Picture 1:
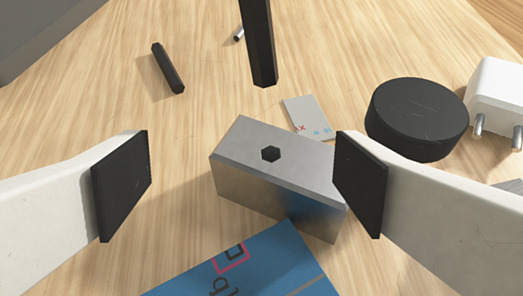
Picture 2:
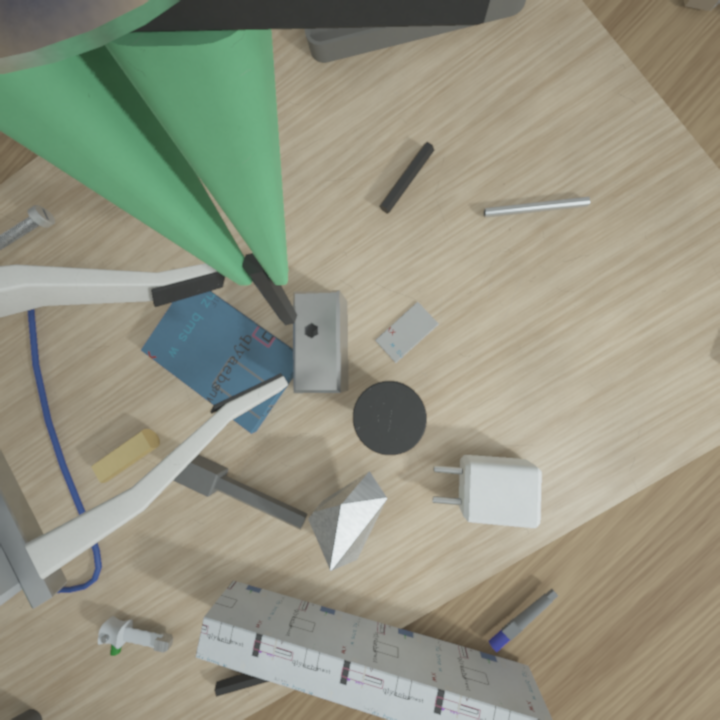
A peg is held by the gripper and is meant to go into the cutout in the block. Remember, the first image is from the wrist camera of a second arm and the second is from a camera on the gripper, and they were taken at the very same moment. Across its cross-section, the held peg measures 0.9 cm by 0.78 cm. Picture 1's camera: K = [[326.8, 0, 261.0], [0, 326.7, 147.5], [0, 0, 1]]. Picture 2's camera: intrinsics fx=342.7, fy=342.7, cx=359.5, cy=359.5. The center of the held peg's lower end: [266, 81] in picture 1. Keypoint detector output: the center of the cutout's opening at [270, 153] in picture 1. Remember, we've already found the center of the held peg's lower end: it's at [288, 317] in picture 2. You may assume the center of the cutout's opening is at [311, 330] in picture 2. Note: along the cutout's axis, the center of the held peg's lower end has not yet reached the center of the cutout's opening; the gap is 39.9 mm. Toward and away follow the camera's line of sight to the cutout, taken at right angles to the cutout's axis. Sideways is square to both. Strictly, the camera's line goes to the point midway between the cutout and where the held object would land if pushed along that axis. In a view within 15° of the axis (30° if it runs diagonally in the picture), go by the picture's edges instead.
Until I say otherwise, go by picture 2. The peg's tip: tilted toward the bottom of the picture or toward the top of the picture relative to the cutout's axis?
Down

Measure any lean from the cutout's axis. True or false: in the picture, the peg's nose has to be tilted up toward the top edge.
True

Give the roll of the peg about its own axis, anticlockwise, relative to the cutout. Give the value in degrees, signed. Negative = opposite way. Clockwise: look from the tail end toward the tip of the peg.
-16

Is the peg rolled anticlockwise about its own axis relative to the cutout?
No

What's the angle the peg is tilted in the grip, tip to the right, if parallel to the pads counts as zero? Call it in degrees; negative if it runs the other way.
0

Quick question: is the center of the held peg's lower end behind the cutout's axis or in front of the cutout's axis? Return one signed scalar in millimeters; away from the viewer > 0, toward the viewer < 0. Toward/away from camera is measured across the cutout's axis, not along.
1.4

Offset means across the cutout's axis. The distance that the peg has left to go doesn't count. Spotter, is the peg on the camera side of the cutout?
No
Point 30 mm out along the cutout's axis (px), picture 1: [271, 102]
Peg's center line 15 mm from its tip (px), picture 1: [259, 37]
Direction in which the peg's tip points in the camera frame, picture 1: [0.14, 0.73, 0.66]
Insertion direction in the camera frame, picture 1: [0.02, 0.62, 0.78]
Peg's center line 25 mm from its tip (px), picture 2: [275, 295]
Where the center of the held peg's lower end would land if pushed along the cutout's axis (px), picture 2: [309, 328]
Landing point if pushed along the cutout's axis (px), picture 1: [267, 154]

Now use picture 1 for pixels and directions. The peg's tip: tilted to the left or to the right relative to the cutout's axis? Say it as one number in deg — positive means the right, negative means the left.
7

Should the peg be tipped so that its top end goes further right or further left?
right

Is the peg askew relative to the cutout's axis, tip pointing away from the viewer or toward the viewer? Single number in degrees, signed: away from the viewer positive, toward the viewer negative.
-9

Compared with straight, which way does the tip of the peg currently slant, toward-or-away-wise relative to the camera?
Toward the camera
